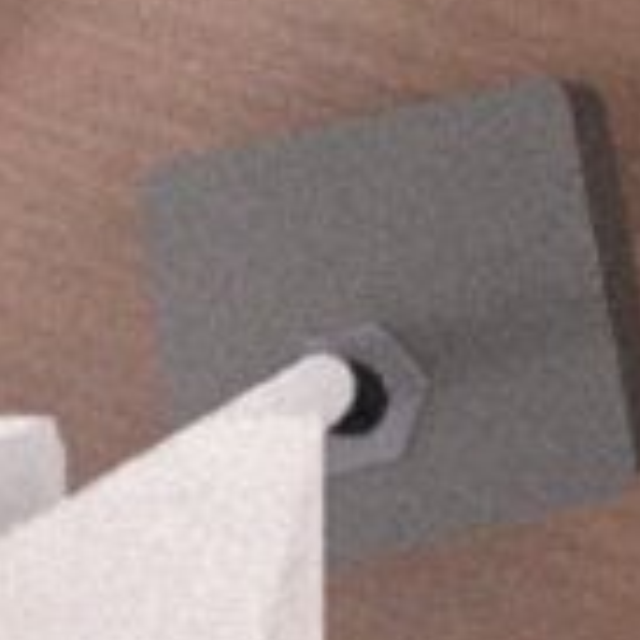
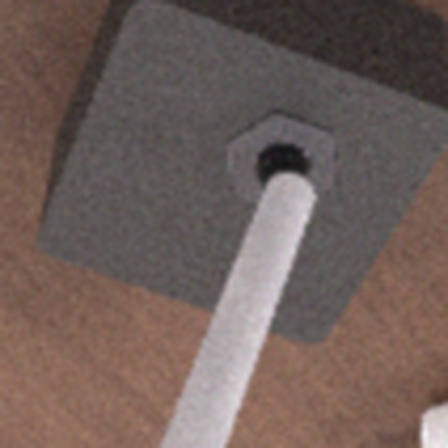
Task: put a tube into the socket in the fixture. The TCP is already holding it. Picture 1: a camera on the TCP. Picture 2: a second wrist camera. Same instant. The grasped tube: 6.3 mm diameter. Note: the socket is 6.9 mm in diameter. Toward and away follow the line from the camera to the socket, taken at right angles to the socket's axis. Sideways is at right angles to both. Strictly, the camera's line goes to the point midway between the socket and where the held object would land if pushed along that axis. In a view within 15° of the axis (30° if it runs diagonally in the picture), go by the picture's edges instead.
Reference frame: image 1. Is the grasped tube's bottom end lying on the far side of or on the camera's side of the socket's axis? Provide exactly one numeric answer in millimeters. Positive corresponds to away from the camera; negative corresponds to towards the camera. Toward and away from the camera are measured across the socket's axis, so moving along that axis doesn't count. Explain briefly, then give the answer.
Image 1: leading end at (318, 390), socket at (350, 400)
Image 2: leading end at (289, 195), socket at (281, 167)
Let g be the gap along the axis, d the offset away from image 1's camera, and s the offset downward in image 1
s ≈ -2.1 mm
In image 1 it looks 2.2 mm out along the axis: 0.31 g + 0.95 d + 0.02 s = 2.2
In image 2 it looks 3.4 mm out along the axis: 0.57 g + 0.15 d - 0.8 s = 3.4
Solving: g = 2.6 mm, d = 1.5 mm
Answer: +1.5
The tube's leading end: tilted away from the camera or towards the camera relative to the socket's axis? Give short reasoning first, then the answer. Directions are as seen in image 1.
Leading end at (318, 390)
10 mm back along its center line: (305, 400)
If it were straight, that would be at (283, 406)
The difference has a component of 22.5 px towards the camera
At about 11.54 px/mm, that's 22.5 / 11.54 = 1.9 mm
Its rear end leans asin(1.9 / 10) = 11° that way, so its leading end points away from the camera
Answer: away
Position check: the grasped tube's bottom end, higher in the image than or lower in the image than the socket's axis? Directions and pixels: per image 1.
higher
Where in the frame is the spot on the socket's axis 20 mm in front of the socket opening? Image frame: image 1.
(279, 434)
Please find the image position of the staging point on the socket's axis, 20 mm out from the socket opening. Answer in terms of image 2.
(277, 267)
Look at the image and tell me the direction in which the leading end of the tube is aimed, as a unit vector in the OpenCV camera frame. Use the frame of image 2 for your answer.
[0.28, -0.71, 0.65]
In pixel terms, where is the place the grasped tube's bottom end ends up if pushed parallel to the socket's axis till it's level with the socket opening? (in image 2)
(289, 183)
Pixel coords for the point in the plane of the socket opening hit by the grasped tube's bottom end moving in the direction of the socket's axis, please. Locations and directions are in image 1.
(327, 386)
